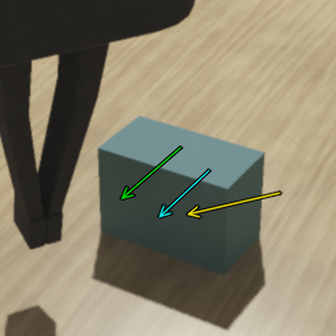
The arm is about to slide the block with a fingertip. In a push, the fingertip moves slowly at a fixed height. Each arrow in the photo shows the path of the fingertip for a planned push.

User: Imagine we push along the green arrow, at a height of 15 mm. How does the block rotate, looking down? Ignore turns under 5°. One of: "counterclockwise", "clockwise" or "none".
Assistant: counterclockwise
